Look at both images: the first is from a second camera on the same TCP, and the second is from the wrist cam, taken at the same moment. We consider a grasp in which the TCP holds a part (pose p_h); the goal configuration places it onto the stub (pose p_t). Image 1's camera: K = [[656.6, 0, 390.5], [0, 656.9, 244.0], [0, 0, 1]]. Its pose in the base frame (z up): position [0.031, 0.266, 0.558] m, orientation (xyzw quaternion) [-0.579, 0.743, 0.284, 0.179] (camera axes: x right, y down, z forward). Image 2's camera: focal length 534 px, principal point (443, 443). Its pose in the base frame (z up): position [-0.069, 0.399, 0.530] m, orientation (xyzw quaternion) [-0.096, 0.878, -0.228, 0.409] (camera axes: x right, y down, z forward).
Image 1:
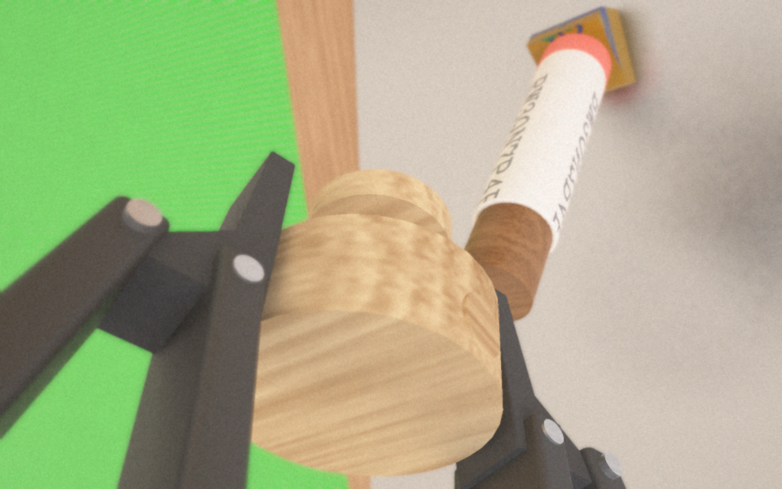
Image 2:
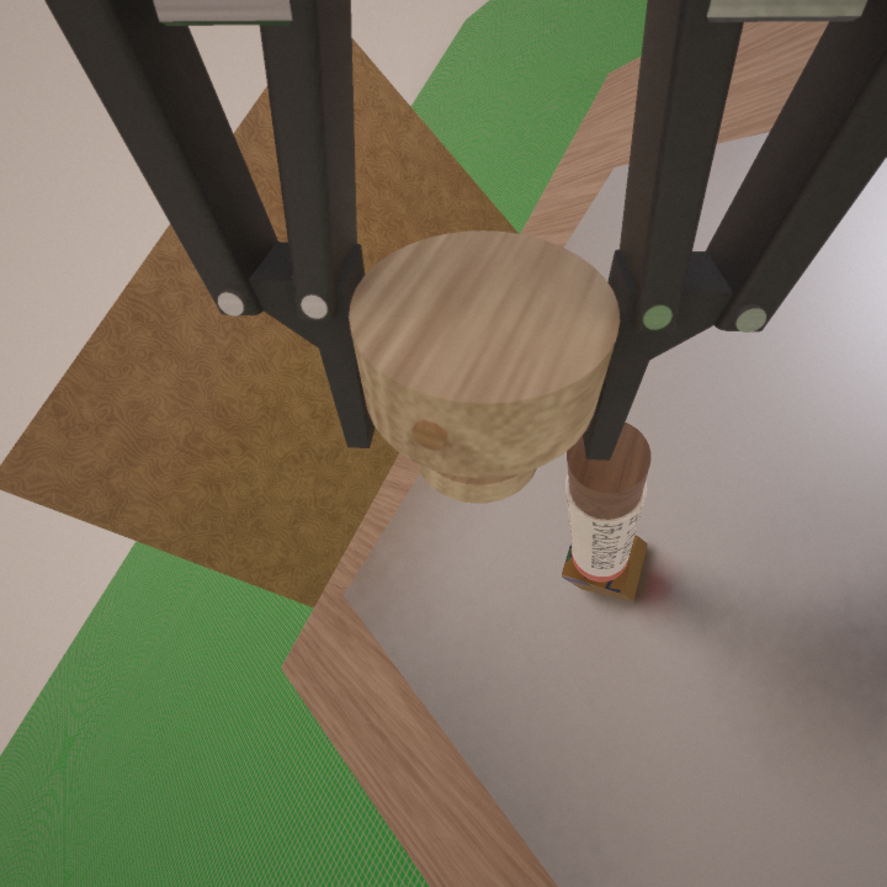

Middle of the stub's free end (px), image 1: (490, 294)
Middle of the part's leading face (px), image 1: (380, 225)
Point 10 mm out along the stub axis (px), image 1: (478, 327)
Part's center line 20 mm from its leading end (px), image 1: (370, 295)
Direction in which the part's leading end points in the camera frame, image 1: [0.08, -0.69, 0.72]
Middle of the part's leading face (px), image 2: (477, 450)
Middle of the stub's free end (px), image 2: (608, 454)
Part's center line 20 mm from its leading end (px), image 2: (479, 395)
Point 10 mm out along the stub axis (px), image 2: (609, 437)
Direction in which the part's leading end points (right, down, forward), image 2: [0.03, 0.61, 0.79]
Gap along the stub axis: 5.6 mm
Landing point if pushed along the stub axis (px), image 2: (481, 459)
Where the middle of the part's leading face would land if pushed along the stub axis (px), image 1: (389, 208)

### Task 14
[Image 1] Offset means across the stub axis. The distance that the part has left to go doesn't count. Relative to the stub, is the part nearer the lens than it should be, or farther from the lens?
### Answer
Nearer

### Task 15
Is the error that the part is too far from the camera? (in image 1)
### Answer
No

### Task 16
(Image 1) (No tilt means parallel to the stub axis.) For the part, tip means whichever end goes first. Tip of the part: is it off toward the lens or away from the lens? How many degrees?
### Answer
Away from the lens, 7.6°

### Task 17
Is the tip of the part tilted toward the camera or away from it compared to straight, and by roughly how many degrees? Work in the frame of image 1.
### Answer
Away from the camera, 7.6°

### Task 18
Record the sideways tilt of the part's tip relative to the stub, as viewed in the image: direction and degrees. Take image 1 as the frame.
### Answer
Left, 15.4°

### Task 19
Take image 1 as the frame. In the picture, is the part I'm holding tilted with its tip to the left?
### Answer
Yes

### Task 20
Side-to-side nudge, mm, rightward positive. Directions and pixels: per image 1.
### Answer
28.5 mm
